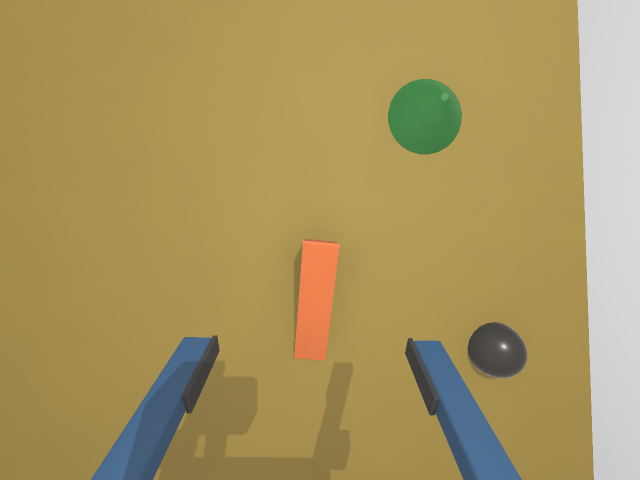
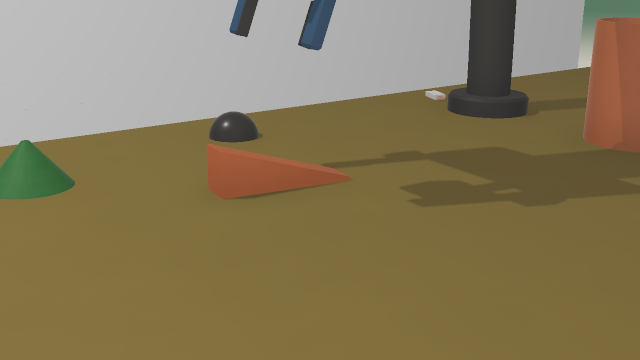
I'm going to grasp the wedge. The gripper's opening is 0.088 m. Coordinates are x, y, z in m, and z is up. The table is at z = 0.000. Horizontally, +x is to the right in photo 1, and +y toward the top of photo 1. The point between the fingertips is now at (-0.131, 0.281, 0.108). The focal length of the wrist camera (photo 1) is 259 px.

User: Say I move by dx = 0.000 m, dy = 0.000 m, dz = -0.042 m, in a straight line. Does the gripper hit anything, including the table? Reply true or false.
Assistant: false
